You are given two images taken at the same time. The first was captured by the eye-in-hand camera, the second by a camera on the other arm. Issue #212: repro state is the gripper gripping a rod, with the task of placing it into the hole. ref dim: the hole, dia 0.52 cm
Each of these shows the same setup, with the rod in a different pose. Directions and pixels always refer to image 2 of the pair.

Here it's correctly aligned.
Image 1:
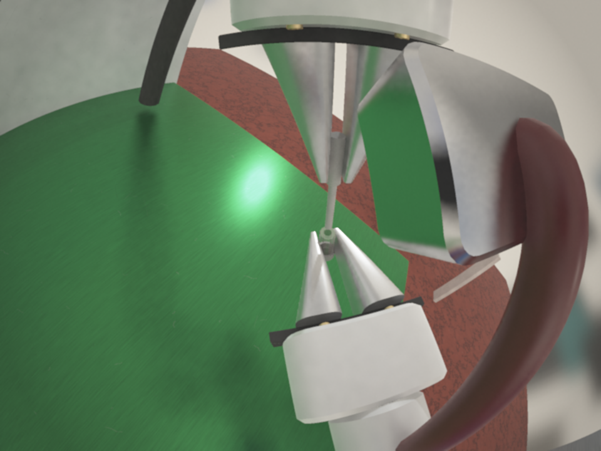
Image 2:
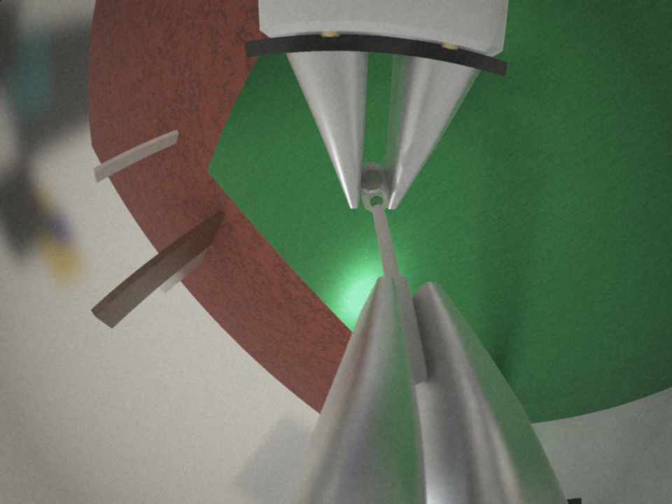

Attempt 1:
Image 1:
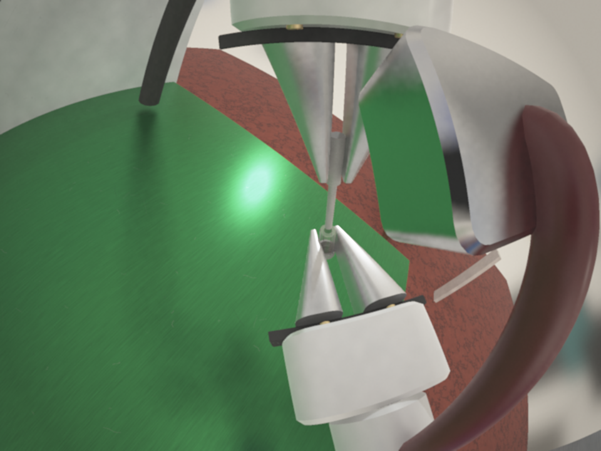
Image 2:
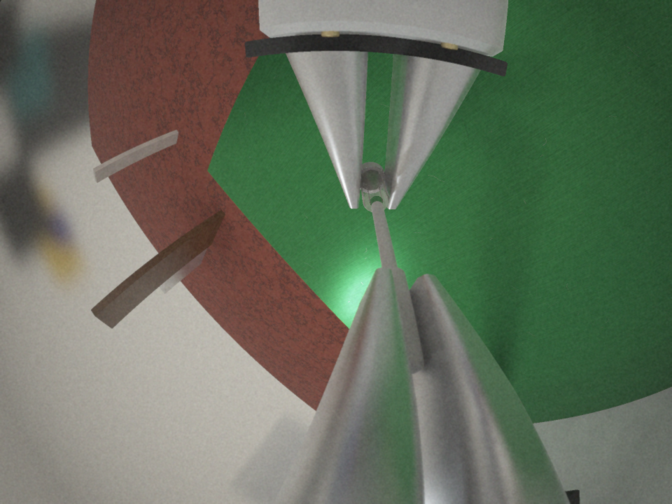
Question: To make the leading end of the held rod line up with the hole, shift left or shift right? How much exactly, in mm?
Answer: right, 0.2 mm

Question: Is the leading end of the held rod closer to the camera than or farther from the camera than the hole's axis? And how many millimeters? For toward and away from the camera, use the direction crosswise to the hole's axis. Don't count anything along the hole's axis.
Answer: farther, 0.3 mm

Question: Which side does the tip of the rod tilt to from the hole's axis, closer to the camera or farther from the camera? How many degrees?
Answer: 0°

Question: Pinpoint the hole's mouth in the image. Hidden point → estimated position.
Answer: [376, 201]

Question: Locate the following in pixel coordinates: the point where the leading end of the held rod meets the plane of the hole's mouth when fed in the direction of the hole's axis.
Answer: [376, 202]

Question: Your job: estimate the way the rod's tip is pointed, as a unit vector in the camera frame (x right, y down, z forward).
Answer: [0.00, -0.67, 0.74]

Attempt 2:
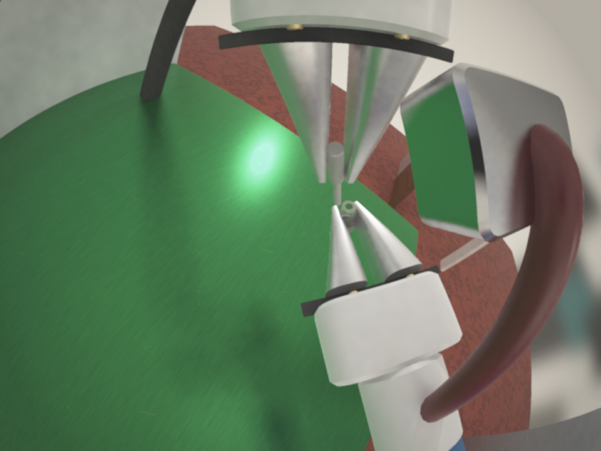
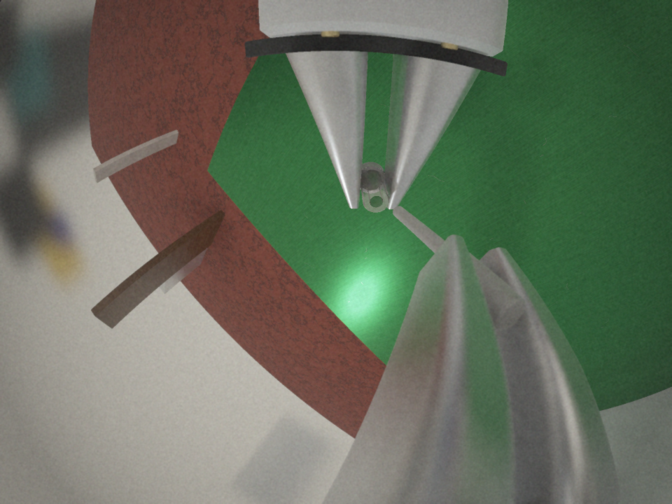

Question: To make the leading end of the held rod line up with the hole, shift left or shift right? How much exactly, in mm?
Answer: left, 6.9 mm

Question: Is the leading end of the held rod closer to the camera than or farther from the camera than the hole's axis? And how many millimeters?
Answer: farther, 4.2 mm

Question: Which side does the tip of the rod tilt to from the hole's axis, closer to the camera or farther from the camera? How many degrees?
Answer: farther, 12°

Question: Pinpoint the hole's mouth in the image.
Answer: [376, 201]

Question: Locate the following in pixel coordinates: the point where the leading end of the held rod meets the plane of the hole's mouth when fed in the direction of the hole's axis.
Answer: [396, 205]

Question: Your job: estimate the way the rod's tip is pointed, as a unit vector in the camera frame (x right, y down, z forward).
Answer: [-0.16, -0.44, 0.88]
